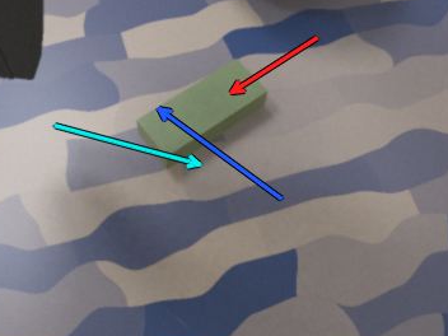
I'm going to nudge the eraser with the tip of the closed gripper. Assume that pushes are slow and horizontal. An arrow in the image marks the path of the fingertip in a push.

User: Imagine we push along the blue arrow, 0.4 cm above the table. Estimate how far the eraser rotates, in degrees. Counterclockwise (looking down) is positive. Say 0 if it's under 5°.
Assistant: -47
